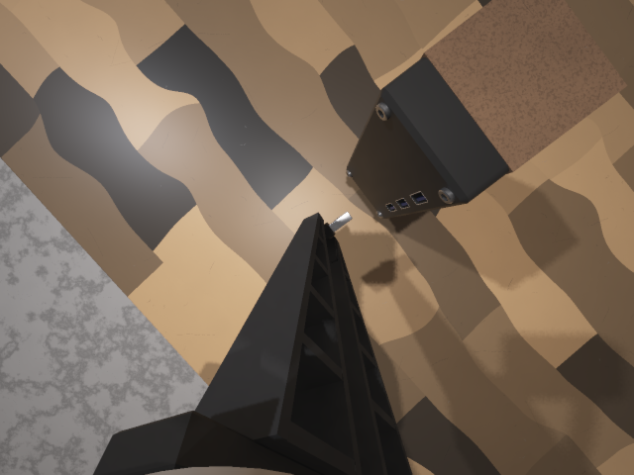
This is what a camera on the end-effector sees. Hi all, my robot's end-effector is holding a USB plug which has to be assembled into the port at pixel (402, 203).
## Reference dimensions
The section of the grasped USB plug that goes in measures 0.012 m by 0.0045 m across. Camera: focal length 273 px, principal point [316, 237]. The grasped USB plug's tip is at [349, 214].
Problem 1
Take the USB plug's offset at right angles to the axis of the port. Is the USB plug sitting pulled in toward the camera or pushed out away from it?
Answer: Pushed out away from the camera, 5 mm.

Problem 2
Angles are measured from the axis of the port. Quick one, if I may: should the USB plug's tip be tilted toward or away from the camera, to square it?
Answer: Away

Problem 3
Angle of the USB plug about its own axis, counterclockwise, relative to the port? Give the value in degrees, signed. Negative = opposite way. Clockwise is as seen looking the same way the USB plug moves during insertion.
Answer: -1.8

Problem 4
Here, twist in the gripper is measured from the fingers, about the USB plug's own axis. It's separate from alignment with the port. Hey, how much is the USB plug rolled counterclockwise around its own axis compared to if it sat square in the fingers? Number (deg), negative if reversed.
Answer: +28.7

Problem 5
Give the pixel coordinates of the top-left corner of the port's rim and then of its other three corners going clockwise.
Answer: [396, 201], [403, 198], [409, 206], [401, 208]

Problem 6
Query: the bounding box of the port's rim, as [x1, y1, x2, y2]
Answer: [396, 198, 409, 208]

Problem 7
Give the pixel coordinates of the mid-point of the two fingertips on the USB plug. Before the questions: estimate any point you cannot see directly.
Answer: [321, 231]

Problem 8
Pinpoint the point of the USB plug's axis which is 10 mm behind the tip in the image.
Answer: [334, 226]

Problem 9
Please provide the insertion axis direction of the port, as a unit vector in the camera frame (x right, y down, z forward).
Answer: [0.79, -0.61, -0.02]

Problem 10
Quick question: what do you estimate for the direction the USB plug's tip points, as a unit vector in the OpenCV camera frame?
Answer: [0.80, -0.59, -0.12]

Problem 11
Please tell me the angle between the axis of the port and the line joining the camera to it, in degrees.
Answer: 73.0

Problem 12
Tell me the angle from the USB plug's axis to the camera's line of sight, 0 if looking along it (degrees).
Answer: 88.8

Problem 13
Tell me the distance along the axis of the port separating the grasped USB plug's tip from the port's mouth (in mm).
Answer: 23

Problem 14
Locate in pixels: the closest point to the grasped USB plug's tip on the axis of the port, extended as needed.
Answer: [364, 232]

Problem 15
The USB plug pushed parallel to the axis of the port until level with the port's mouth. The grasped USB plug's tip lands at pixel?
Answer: [385, 187]

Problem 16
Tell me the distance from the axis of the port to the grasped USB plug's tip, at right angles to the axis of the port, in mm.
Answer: 13
